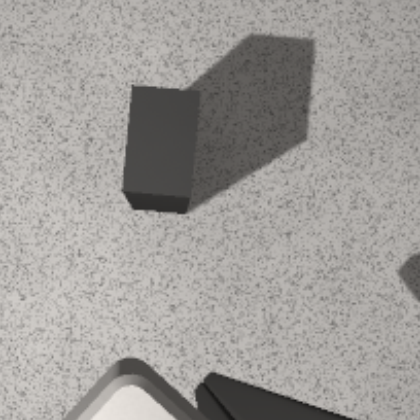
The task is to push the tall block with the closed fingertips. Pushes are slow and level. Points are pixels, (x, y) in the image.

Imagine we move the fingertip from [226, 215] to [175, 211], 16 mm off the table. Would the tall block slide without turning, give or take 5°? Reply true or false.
false
